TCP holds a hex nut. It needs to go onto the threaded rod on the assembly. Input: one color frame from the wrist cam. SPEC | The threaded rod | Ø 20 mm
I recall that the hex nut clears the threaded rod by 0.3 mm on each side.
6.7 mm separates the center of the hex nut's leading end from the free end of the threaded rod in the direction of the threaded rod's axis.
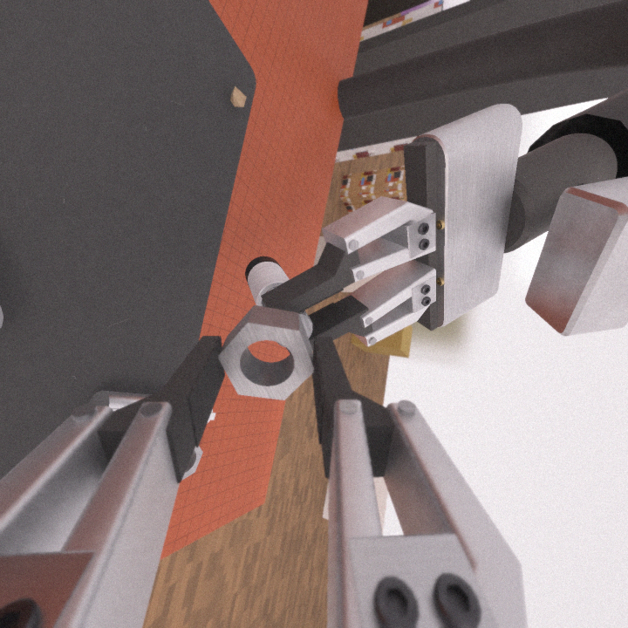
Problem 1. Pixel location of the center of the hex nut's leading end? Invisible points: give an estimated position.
[270, 342]
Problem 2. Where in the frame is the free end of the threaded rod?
[294, 331]
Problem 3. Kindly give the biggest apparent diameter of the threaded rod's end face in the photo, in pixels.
39 px
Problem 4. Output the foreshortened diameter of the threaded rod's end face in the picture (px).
30 px
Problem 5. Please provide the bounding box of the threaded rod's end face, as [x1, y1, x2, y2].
[275, 315, 312, 347]
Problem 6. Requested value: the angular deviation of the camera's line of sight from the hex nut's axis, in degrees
29 deg
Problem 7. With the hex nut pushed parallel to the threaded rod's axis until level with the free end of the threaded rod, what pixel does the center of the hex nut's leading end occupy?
[267, 333]
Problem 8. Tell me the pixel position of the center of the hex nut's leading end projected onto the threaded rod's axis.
[298, 340]
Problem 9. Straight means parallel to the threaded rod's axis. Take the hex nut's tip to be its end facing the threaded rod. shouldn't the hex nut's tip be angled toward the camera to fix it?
yes
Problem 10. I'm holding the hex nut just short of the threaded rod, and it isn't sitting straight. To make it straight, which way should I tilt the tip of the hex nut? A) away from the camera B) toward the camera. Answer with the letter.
B
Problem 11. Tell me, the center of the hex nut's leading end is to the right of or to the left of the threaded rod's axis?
Left
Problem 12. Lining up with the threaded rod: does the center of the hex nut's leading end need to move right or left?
Right
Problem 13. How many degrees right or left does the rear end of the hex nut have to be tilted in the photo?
13° right.
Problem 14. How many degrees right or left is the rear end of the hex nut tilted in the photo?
13° left.
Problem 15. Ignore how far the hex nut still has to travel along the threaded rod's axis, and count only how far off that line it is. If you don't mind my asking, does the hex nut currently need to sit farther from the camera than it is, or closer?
farther
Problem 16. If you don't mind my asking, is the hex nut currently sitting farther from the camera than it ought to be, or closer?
closer
